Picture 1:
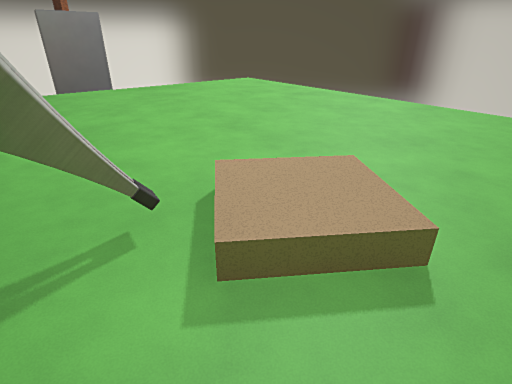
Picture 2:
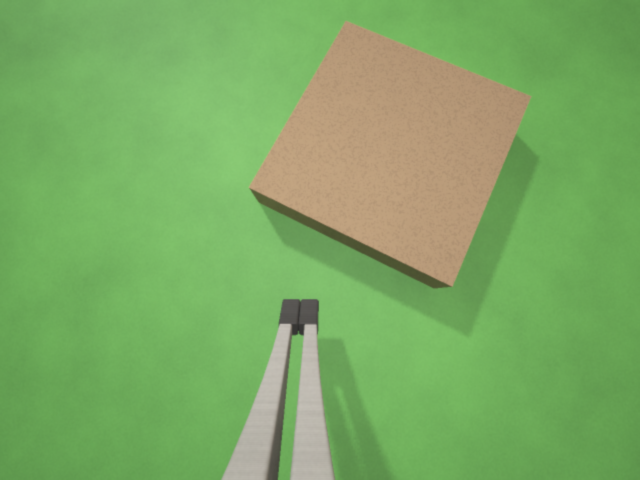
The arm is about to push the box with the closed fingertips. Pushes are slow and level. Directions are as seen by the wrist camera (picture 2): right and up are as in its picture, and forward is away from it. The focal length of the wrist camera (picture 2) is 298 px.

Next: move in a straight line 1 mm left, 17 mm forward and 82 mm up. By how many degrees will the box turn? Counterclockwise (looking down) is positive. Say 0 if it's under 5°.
-31
